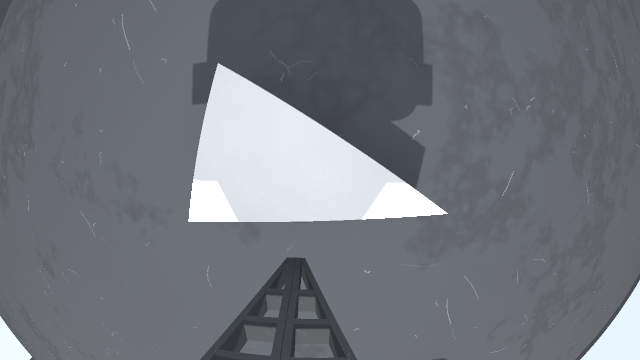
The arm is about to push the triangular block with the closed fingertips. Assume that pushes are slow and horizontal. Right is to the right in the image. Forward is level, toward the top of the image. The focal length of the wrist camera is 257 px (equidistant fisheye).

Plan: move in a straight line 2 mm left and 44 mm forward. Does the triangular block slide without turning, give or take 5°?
Yes.
